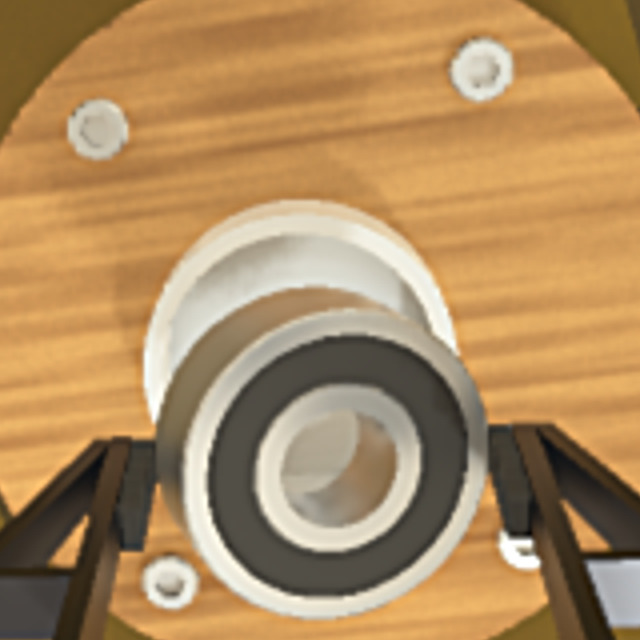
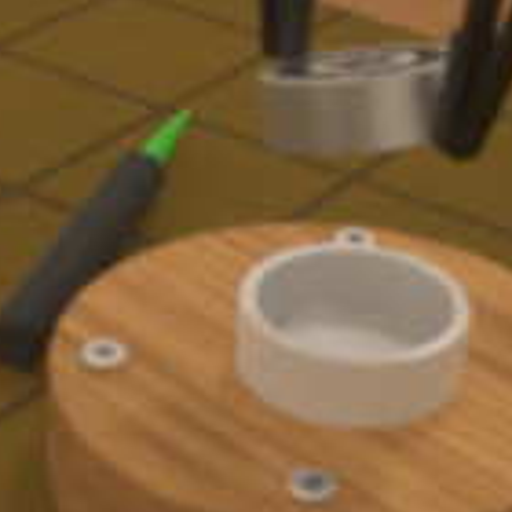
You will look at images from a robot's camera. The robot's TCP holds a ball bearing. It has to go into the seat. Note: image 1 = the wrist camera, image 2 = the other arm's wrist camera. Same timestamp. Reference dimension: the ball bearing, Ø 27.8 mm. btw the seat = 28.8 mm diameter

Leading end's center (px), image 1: (302, 438)
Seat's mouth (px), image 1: (299, 370)
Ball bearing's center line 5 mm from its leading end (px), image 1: (321, 454)
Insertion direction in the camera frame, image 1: [0.10, -0.30, 0.95]
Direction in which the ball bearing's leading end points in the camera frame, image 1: [-0.23, -0.31, 0.92]
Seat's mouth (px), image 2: (355, 300)
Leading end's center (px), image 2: (369, 132)
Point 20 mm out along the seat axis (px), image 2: (368, 175)
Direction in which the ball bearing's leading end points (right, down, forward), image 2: [0.10, 0.96, 0.25]
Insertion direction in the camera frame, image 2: [-0.11, 0.87, 0.49]
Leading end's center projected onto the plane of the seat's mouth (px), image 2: (353, 299)
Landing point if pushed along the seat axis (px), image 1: (302, 369)

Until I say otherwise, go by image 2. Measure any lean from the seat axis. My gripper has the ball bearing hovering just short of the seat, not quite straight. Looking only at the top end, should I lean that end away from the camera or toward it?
Toward the camera.

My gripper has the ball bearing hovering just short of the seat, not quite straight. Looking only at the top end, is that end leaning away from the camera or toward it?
Away from the camera.

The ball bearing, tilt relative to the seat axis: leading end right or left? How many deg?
Right, 12 degrees

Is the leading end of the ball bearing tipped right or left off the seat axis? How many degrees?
Right, 12 degrees
